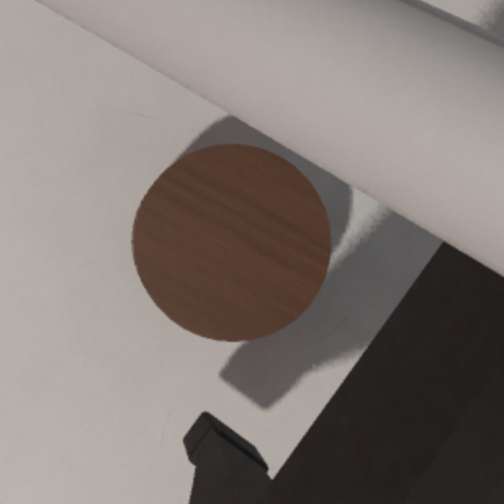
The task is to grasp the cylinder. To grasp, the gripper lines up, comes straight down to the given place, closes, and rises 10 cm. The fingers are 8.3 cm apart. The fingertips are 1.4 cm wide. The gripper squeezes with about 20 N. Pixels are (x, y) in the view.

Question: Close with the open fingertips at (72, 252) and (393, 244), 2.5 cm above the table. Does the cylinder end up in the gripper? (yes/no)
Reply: yes
